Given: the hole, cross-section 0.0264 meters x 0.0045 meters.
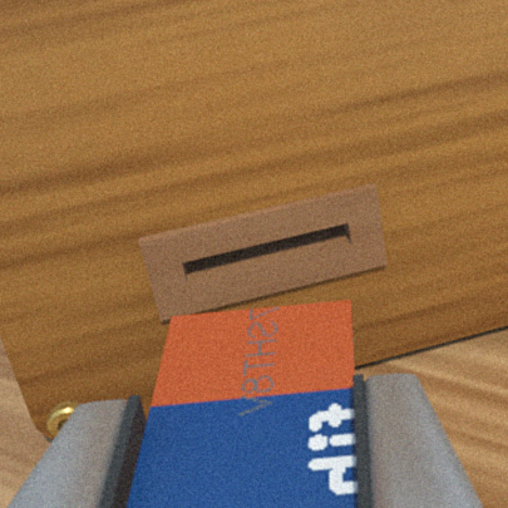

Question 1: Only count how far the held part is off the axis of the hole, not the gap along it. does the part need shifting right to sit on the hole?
yes

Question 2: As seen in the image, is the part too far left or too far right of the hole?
Too far left

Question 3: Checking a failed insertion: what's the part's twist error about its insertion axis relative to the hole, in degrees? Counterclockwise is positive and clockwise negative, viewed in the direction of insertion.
-2°

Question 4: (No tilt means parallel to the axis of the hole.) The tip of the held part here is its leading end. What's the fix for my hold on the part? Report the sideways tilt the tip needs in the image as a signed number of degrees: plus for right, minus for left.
-11°

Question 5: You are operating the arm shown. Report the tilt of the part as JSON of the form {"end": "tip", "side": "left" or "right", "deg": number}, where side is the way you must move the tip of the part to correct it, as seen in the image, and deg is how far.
{"end": "tip", "side": "left", "deg": 11}

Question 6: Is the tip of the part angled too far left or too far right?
Too far right

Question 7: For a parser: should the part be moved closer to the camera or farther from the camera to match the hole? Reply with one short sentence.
It should be moved farther from the camera.

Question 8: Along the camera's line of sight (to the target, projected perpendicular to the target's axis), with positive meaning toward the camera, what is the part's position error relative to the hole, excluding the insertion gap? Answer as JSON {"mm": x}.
{"mm": 4.2}

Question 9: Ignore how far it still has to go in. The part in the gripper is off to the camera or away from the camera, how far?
To the camera, 4.2 mm.
